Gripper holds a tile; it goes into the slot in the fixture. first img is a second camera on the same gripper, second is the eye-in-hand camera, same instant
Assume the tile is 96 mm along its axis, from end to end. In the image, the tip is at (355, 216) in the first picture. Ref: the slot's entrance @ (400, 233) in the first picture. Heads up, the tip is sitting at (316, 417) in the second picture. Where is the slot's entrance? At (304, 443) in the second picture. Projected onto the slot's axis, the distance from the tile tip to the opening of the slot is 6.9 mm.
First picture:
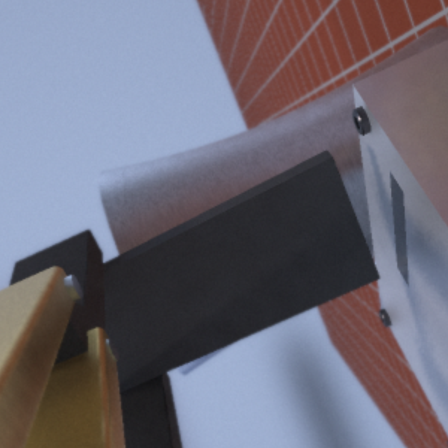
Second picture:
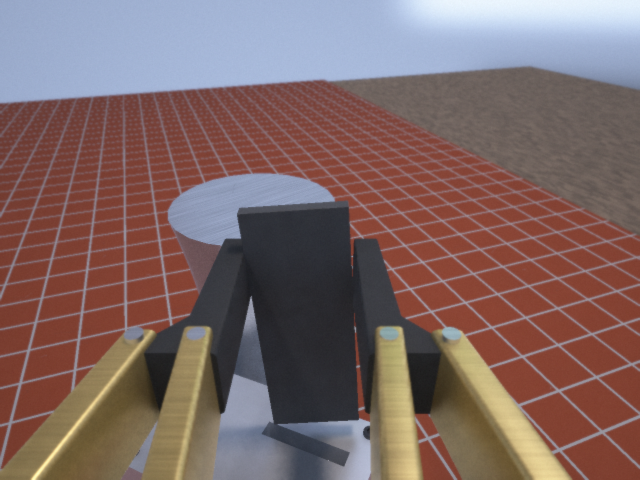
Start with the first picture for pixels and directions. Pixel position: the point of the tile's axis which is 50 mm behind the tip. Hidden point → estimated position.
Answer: (164, 306)
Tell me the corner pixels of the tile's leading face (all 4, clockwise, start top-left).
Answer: (327, 149), (333, 156), (380, 278), (374, 269)
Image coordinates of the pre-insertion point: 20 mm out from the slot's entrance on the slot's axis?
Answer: (314, 268)
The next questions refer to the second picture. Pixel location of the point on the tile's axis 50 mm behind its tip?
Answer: (305, 322)
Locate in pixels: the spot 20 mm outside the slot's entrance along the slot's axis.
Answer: (304, 410)
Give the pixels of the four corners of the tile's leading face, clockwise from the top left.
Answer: (275, 415), (358, 411), (359, 420), (274, 424)
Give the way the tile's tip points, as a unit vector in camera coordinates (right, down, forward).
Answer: [0.07, 0.88, 0.47]
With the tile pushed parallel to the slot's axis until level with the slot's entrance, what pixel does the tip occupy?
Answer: (316, 428)
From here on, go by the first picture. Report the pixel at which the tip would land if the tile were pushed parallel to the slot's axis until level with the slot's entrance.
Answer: (384, 204)
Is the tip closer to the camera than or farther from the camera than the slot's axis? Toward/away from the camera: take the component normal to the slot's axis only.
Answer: Farther
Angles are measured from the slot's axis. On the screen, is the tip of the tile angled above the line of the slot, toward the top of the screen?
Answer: Yes
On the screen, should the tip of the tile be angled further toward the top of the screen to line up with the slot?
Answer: No
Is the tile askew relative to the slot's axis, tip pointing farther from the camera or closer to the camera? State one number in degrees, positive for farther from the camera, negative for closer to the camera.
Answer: -4
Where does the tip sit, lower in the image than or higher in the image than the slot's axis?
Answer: Higher
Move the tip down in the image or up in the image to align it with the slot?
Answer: Down
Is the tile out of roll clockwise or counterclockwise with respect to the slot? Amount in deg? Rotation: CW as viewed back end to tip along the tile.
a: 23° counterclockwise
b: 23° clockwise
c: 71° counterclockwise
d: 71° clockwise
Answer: a
